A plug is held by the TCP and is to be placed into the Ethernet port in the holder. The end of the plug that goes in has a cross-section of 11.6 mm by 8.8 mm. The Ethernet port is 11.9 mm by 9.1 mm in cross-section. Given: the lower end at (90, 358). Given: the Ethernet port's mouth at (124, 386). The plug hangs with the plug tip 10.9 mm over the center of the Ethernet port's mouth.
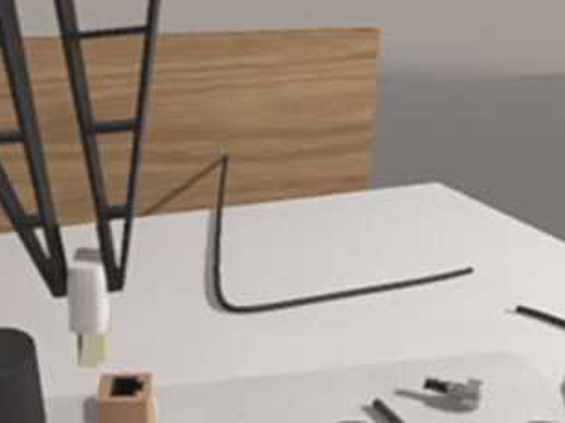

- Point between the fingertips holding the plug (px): (89, 291)
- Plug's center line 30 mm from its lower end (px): (88, 282)
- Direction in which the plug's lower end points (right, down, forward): [-0.11, 0.84, 0.54]
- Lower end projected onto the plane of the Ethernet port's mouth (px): (92, 385)
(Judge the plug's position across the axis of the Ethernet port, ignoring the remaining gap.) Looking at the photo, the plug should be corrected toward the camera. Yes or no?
Yes
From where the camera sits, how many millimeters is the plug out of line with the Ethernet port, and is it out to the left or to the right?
10.7 mm, to the left
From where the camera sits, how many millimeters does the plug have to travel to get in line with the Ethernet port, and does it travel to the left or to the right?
10.7 mm, to the right
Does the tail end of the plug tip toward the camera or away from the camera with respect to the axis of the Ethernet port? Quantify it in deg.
Toward, 5 deg
